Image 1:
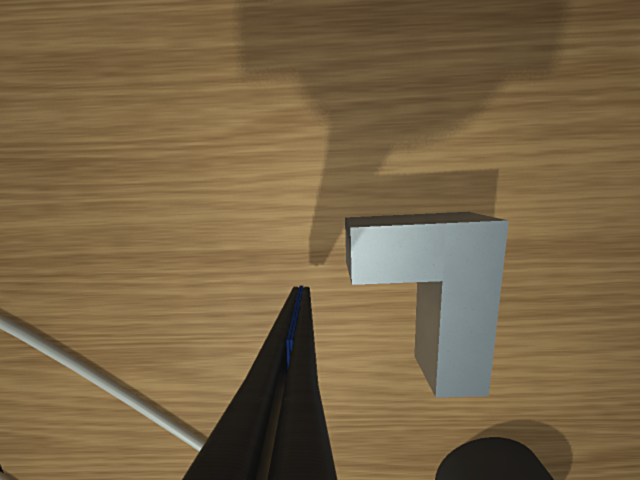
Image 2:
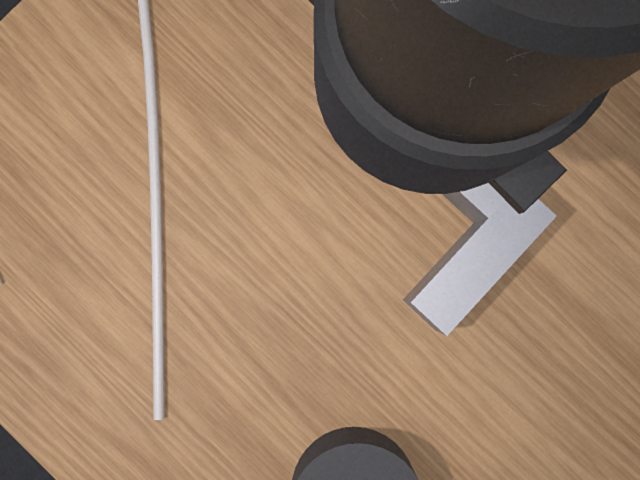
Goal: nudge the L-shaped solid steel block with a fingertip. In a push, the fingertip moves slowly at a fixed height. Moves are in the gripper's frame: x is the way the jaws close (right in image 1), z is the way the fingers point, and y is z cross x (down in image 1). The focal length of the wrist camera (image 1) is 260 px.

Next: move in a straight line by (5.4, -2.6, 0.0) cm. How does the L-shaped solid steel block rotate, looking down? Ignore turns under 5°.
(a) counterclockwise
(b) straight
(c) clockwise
c

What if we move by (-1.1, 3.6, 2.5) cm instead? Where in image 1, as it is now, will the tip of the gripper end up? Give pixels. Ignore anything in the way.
(287, 338)

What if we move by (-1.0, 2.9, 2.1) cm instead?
(287, 332)
